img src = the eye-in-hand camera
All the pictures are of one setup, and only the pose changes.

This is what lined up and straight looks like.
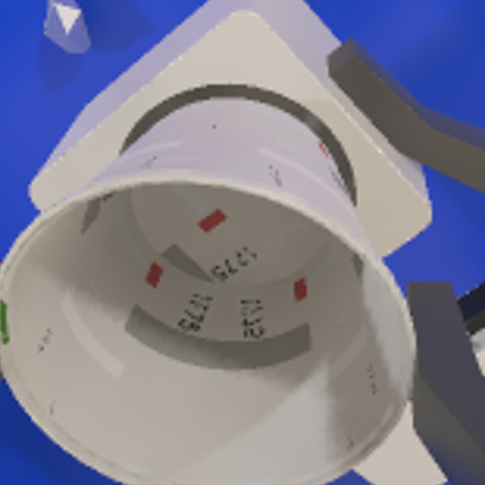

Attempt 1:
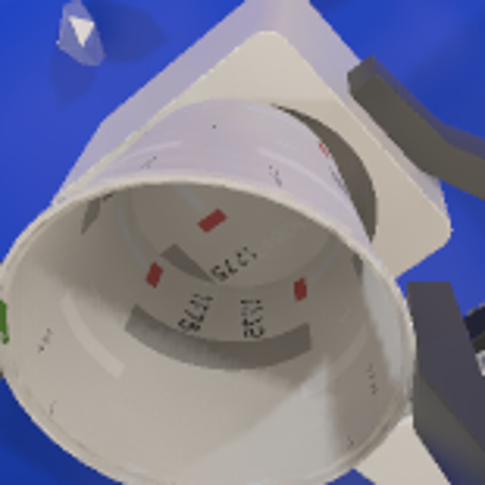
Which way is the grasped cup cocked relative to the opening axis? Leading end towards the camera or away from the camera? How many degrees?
0 deg

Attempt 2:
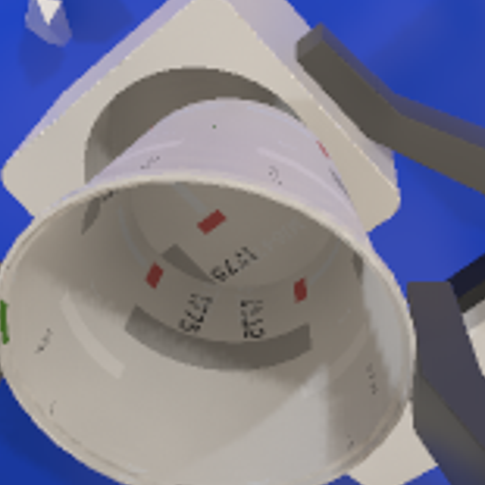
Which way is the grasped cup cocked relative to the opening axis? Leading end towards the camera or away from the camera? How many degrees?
0 deg
